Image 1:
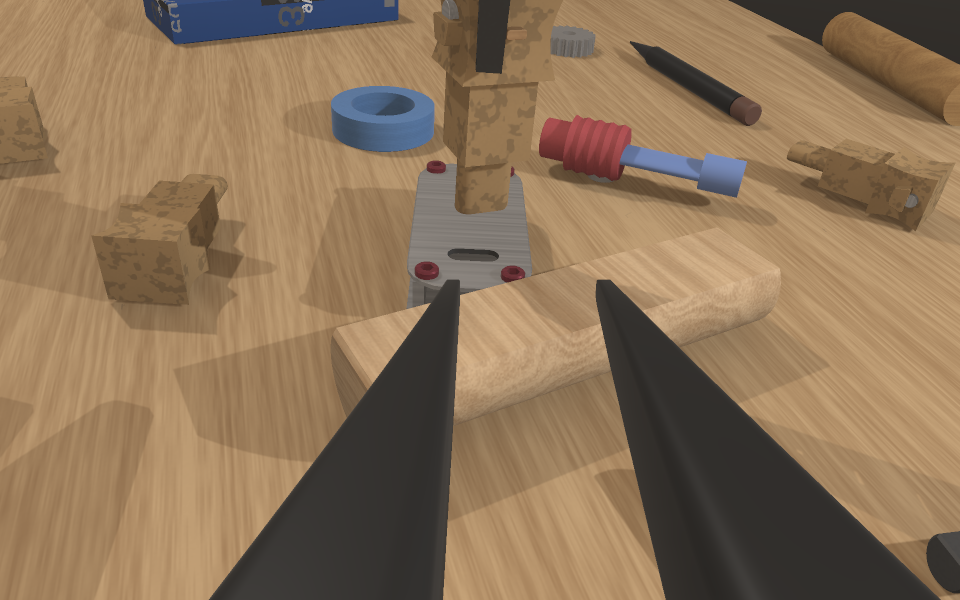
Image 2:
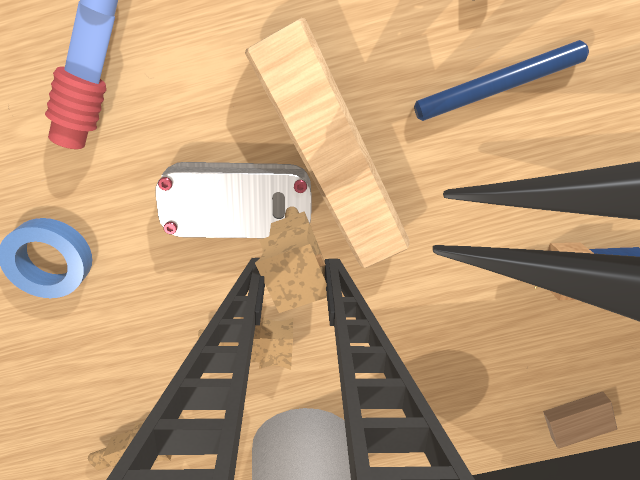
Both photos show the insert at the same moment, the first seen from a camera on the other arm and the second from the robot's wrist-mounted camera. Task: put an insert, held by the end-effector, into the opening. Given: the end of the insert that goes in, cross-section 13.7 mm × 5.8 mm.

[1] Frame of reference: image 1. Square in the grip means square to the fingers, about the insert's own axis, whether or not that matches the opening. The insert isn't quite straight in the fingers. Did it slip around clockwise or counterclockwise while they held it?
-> It slipped around counterclockwise, 22 degrees.
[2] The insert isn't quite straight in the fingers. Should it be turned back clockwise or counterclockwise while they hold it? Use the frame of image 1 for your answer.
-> It should be turned back clockwise, 22 degrees.
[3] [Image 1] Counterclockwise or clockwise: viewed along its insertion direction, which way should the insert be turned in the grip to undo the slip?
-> It should be turned clockwise in the grip.
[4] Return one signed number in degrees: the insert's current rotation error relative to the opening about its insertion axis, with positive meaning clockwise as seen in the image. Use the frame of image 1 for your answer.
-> -22
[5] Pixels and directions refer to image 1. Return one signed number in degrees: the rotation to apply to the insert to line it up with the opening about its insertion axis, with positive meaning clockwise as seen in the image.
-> 22
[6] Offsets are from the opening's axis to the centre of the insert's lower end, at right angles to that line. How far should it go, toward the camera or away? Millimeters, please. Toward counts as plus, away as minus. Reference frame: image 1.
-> -7.9 mm
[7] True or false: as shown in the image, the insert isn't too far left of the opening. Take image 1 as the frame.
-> True
